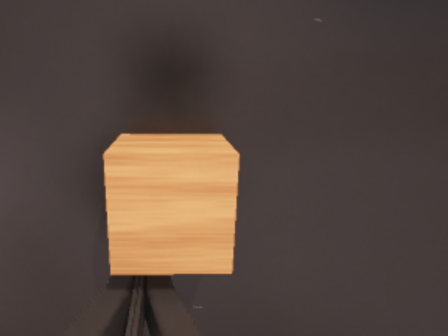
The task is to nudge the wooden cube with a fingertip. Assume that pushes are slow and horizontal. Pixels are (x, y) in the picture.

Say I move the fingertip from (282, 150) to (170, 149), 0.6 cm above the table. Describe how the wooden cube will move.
It slides, and turns counterclockwise by about 45° (seen from above).
